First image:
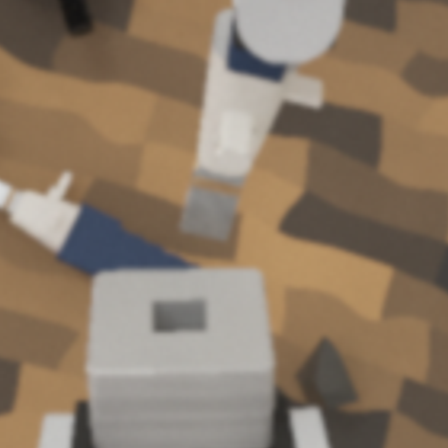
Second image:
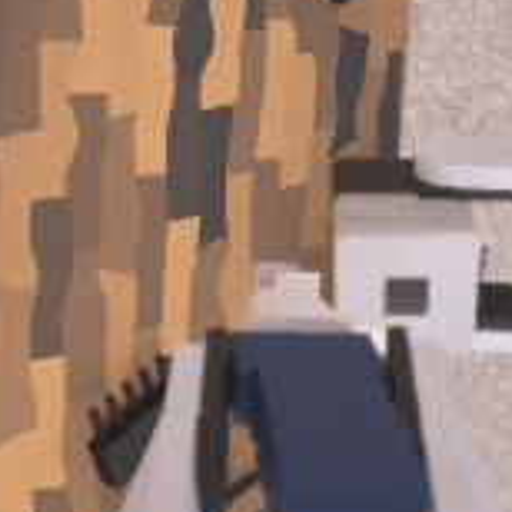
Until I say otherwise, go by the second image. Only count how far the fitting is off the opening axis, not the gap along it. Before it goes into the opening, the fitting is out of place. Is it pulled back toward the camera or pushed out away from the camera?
Pulled back

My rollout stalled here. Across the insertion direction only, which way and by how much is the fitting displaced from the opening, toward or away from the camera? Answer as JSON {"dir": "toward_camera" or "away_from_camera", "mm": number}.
{"dir": "toward_camera", "mm": 4.4}

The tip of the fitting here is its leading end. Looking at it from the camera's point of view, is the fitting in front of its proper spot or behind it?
front

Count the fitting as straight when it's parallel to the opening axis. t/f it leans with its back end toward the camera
true

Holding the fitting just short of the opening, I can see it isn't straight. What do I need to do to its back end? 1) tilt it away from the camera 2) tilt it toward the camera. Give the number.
1

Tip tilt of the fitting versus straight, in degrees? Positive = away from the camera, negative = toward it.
+12°

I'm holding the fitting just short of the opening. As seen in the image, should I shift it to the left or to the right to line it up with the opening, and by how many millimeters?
To the right, 18.2 mm

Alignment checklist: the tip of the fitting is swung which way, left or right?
left
